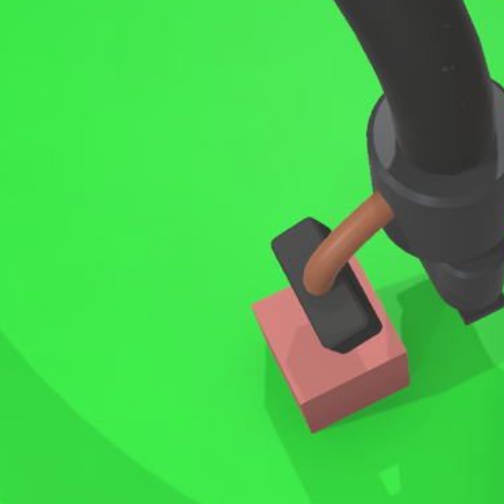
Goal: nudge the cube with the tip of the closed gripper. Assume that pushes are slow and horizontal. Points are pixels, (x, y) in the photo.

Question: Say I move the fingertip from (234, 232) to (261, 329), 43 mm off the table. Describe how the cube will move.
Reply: It slides, and turns counterclockwise by about 20° (seen from above).

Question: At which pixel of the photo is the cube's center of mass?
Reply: (333, 346)
